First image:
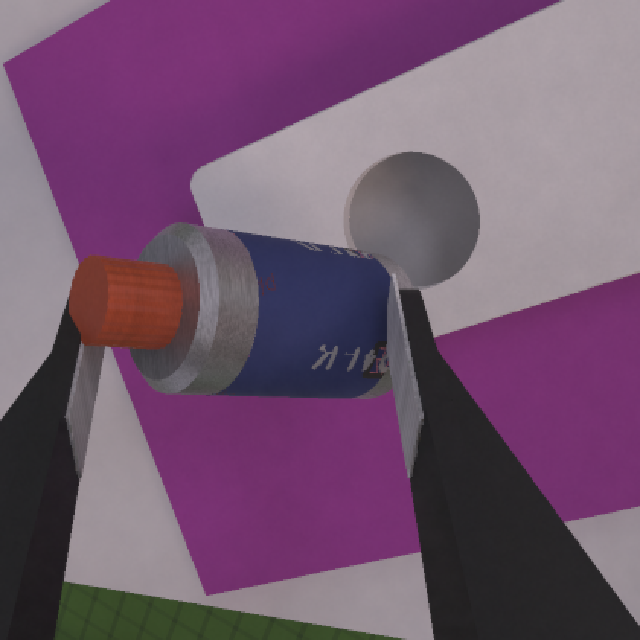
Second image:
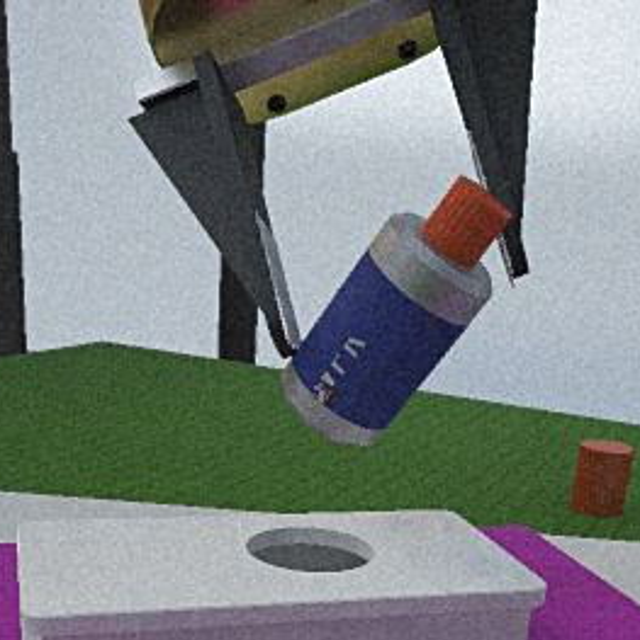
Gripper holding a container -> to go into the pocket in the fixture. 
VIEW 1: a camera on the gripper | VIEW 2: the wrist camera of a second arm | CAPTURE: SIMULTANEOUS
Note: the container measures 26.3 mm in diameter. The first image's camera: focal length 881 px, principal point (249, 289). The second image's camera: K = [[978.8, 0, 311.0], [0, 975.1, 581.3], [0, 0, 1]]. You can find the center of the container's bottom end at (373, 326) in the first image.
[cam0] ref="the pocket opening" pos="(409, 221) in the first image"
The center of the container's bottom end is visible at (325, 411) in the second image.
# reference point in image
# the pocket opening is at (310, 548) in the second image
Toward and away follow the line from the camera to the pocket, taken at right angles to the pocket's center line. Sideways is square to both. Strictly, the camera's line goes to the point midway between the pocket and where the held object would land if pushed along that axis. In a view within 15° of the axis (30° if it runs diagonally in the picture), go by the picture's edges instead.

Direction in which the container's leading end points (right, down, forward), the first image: [0.81, 0.09, 0.58]
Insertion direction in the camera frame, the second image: [-0.07, 0.92, 0.38]
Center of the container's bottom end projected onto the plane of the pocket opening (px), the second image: (317, 524)
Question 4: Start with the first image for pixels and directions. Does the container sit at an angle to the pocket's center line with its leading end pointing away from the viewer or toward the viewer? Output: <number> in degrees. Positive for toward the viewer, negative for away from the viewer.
+22
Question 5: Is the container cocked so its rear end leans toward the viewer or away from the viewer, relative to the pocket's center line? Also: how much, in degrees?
22° away
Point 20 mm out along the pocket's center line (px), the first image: (384, 231)
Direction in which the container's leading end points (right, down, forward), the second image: [-0.54, 0.65, 0.53]
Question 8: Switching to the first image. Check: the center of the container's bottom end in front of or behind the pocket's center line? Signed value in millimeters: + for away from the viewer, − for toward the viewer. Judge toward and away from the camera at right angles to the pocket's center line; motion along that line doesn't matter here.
+8.4
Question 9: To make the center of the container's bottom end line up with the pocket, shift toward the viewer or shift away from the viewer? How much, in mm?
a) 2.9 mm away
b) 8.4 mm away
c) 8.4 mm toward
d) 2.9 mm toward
c
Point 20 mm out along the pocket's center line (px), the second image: (316, 461)
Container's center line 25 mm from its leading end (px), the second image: (390, 324)
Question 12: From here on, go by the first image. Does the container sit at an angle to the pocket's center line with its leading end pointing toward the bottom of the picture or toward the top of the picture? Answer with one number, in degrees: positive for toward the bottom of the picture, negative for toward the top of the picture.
+26
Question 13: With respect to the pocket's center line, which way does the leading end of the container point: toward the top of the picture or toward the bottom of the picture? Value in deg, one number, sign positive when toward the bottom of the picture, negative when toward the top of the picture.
+26
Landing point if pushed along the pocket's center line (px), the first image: (408, 300)
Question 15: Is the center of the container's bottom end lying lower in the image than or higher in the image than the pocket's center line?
Lower
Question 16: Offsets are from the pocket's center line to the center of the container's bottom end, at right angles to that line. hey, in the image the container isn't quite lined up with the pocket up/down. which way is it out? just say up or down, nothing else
down
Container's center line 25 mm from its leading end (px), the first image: (263, 316)
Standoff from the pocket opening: 27.2 mm
